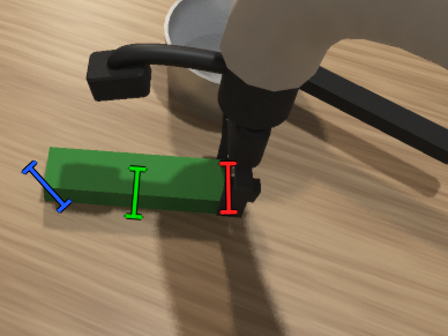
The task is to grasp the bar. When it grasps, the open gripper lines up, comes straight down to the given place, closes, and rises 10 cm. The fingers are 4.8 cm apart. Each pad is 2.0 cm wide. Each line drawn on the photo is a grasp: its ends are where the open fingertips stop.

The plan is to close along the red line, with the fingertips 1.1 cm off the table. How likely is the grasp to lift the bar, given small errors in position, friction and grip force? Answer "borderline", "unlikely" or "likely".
likely
